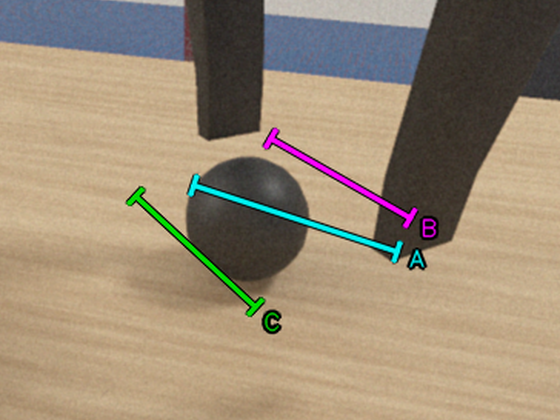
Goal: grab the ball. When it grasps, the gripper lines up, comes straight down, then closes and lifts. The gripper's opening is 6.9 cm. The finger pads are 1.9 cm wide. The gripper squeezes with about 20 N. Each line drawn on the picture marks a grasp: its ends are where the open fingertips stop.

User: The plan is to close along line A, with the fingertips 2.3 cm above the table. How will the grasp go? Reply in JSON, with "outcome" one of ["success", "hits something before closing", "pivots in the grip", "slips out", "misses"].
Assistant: {"outcome": "success"}
